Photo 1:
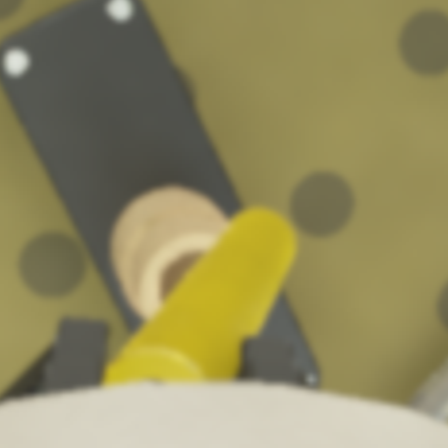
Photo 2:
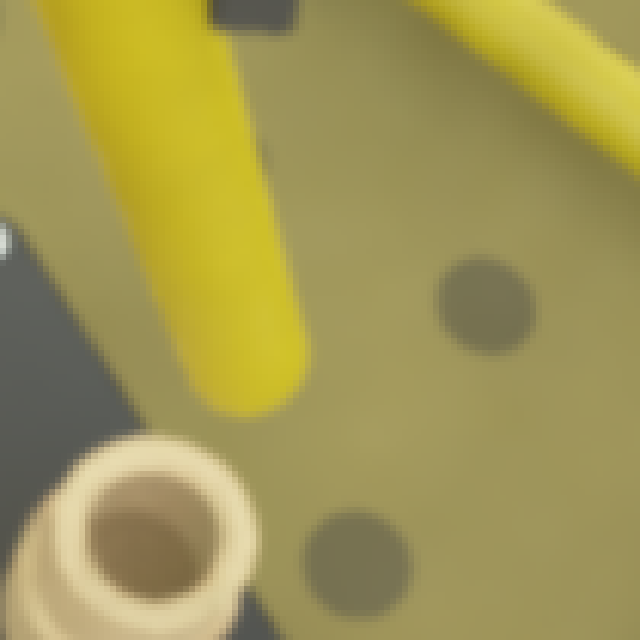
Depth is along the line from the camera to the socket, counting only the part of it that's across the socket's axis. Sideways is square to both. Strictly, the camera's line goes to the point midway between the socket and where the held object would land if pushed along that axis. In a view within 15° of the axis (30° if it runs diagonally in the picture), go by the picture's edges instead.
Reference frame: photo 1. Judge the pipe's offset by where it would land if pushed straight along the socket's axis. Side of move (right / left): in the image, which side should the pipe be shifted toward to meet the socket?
Left

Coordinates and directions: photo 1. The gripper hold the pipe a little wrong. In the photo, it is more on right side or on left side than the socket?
Right side

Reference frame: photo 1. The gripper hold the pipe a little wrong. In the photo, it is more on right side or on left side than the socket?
Right side

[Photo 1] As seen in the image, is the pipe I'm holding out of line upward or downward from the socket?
upward

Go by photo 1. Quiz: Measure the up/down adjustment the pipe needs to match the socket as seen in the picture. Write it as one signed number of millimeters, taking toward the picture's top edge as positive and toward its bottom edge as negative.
-13.9 mm

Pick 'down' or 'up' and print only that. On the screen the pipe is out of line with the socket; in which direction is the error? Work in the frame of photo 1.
up

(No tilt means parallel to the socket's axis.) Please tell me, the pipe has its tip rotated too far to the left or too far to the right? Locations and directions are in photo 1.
Too far to the right.

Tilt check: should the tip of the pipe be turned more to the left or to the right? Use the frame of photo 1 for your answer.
left

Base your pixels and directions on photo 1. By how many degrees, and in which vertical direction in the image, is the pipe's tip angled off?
2° down
